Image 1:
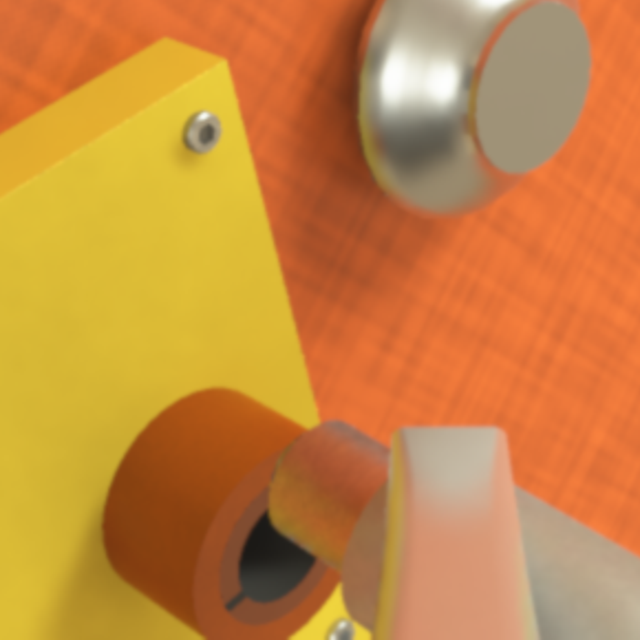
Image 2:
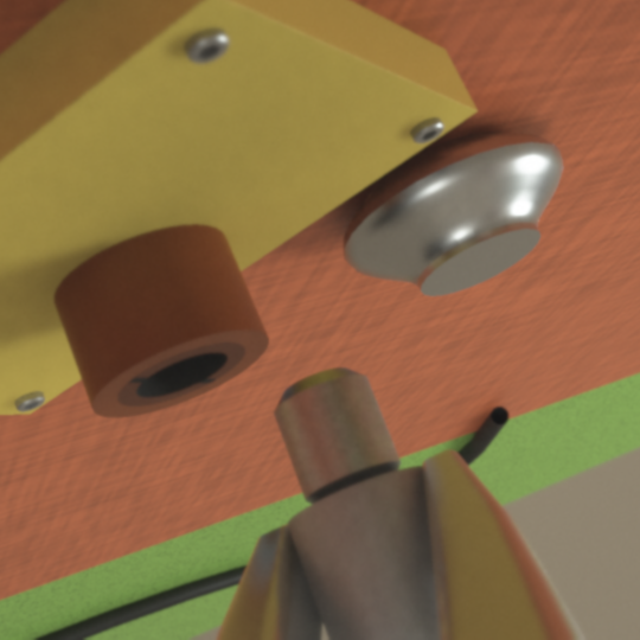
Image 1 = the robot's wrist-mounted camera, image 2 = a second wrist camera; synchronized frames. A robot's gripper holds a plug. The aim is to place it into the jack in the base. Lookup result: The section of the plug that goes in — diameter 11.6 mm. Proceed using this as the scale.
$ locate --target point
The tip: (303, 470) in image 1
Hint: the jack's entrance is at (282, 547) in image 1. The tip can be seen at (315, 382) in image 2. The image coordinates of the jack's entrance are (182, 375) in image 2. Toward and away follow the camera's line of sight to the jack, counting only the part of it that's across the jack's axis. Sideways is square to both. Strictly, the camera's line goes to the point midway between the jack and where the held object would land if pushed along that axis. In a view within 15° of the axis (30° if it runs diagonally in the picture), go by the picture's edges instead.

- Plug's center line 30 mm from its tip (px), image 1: (550, 627)
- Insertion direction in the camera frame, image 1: [-0.72, -0.25, 0.64]
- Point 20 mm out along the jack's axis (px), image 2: (240, 524)
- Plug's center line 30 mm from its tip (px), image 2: (412, 636)
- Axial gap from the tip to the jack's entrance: 1.0 cm
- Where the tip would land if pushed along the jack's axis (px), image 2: (281, 303)
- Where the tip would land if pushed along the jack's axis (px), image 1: (230, 427)

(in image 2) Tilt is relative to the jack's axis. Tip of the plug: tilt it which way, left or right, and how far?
2° to the left

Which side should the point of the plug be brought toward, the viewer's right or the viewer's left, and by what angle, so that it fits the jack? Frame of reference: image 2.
The viewer's left, 2°

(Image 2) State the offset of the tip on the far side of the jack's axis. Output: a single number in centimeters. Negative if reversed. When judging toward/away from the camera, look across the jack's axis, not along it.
-1.1

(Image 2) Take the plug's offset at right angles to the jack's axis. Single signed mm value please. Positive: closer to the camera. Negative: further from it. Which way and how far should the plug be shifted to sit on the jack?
-11

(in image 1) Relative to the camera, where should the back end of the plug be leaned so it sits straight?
Toward the camera

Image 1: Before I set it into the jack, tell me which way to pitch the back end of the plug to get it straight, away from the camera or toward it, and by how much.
Toward the camera by 2°
